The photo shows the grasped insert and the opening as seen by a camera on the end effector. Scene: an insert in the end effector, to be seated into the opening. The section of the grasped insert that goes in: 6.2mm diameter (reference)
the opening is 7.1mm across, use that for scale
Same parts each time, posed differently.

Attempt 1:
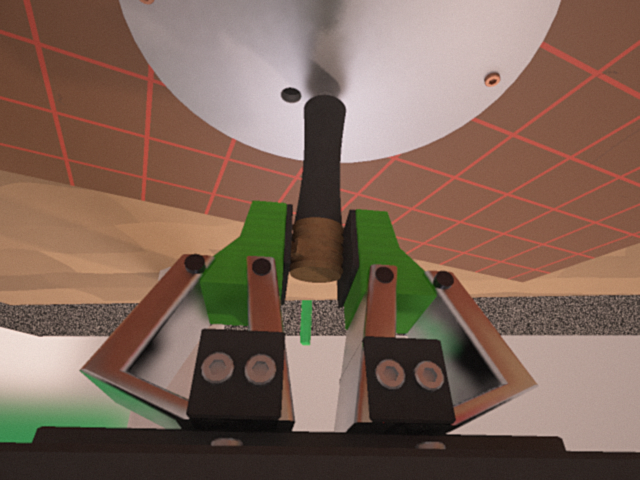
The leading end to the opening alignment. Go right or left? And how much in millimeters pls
12.1 mm left
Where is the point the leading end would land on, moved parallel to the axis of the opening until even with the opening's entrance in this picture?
(325, 97)

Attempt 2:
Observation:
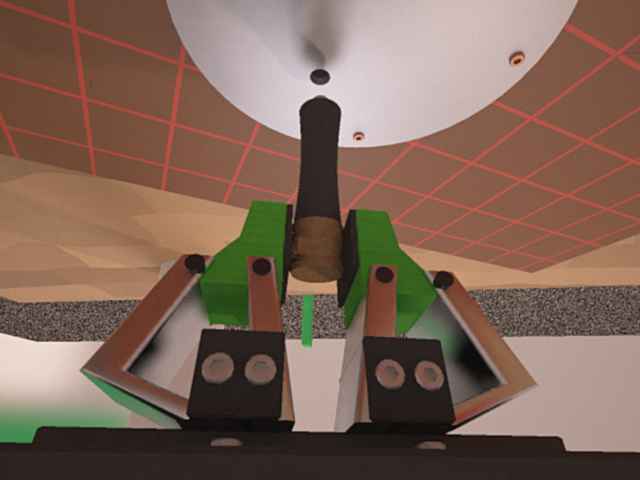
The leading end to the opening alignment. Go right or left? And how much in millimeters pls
0.5 mm left
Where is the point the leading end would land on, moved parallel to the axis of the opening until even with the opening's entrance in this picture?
(321, 81)

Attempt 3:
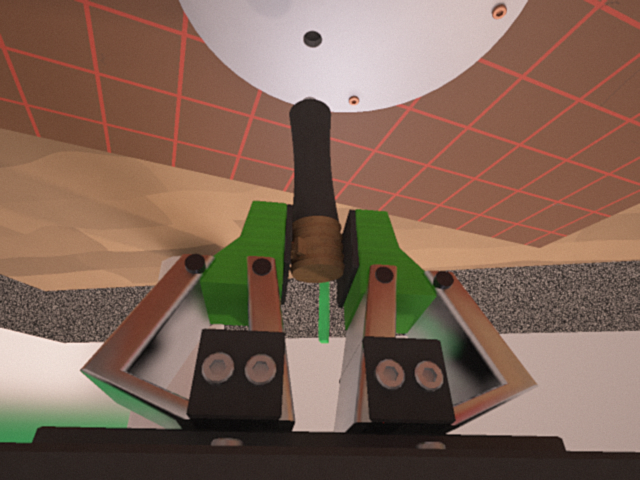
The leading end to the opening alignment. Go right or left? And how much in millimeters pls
0.1 mm right
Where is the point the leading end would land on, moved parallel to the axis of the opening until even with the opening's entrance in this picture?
(311, 46)

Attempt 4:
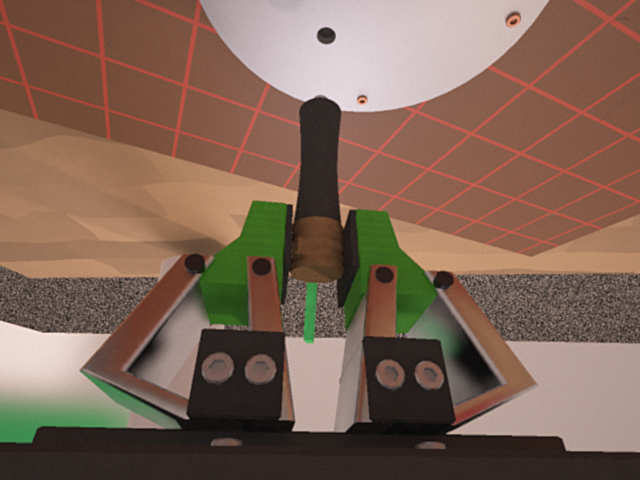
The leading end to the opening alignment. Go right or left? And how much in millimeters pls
0.5 mm right
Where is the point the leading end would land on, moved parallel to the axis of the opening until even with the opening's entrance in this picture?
(324, 43)

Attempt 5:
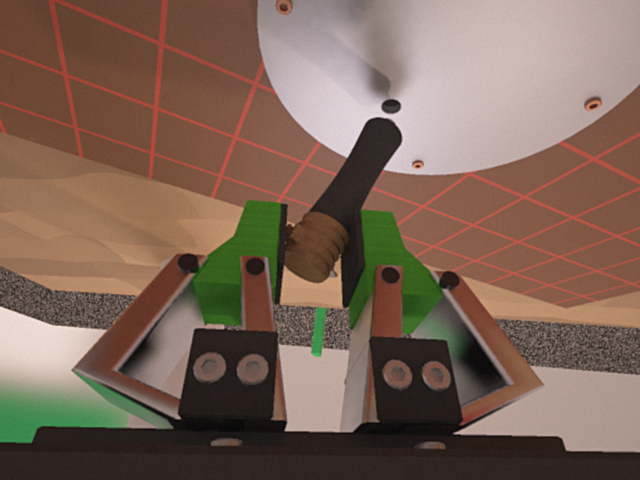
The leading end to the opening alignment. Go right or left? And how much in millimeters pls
0.7 mm right
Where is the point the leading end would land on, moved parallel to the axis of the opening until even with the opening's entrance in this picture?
(389, 109)

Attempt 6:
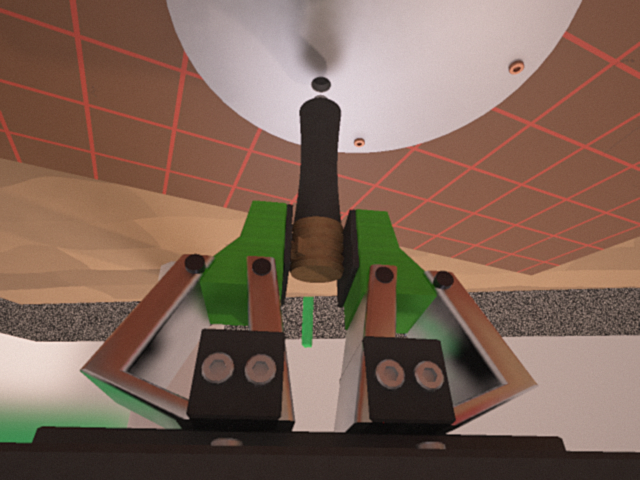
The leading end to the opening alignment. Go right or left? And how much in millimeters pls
0.0 mm
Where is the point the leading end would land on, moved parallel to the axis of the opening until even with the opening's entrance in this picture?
(321, 84)

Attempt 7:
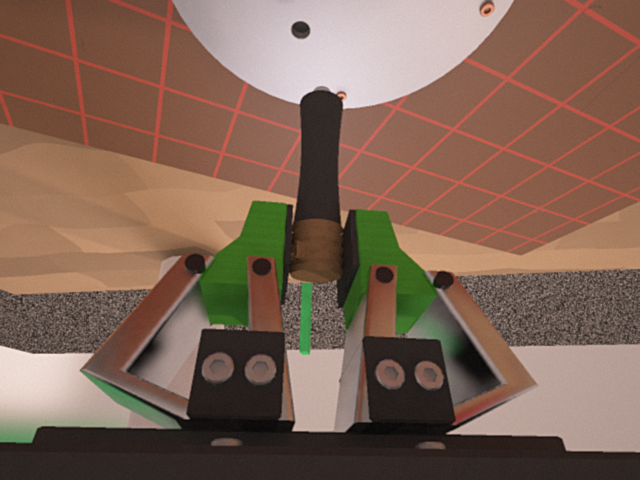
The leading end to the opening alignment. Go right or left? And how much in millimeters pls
8.5 mm left
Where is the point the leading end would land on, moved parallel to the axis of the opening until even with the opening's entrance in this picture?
(323, 34)

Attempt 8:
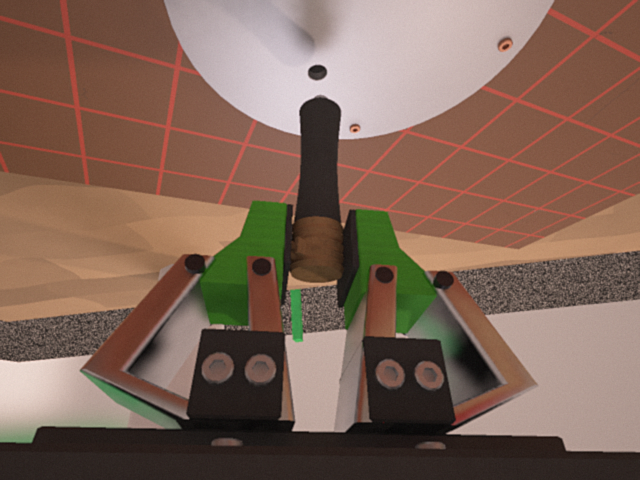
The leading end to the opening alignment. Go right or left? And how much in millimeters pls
0.2 mm left
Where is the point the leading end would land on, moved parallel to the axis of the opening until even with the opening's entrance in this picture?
(318, 73)
